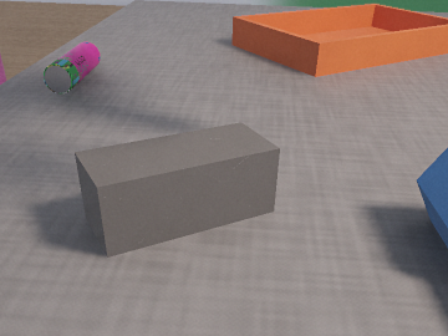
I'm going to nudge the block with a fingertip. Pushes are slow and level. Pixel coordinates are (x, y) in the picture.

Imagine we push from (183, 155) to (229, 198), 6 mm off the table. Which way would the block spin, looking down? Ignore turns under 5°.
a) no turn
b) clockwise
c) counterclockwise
b
